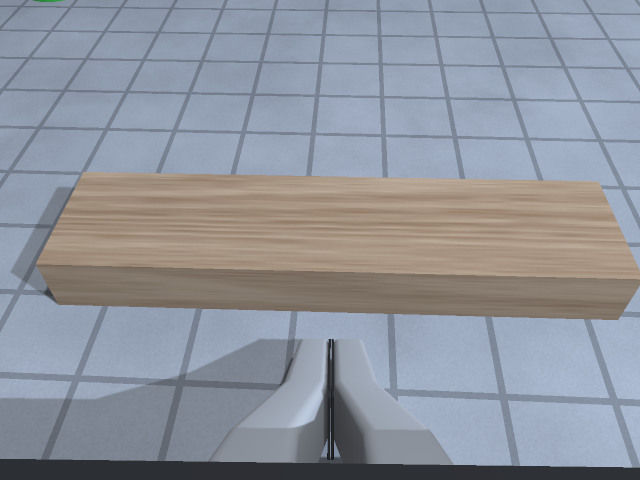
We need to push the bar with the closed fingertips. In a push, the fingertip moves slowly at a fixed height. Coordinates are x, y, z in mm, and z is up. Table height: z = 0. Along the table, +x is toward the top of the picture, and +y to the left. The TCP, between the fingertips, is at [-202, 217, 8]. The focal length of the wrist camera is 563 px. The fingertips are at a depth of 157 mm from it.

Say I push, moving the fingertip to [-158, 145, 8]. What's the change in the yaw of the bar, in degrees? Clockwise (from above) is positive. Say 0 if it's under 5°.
-14

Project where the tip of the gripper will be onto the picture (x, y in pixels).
[546, 249]

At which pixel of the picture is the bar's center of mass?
[335, 241]

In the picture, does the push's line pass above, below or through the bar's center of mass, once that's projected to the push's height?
Below it

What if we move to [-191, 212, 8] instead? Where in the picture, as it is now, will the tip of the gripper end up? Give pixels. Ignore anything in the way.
[348, 333]

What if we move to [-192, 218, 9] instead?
[328, 336]
